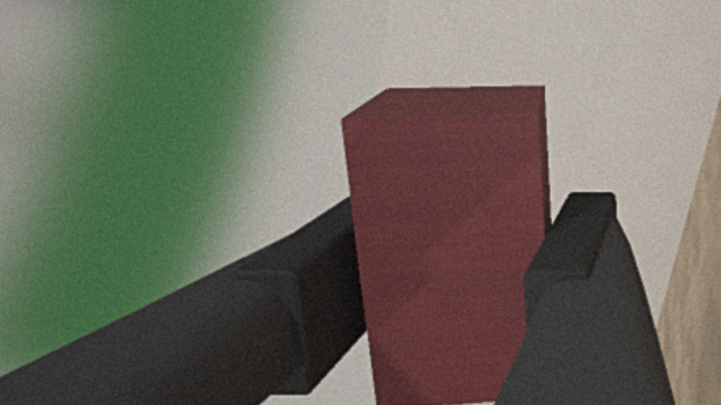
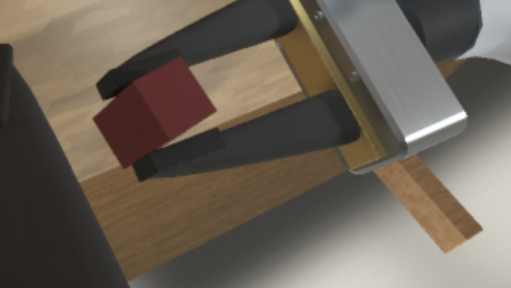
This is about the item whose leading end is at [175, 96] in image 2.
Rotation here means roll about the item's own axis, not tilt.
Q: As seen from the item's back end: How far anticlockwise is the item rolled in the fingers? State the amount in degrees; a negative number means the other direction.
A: -9
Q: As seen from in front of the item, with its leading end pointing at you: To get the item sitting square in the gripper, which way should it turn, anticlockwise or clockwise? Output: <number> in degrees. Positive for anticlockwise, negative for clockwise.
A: -9
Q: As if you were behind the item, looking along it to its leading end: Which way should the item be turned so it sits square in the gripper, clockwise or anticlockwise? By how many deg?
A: Anticlockwise, 9°
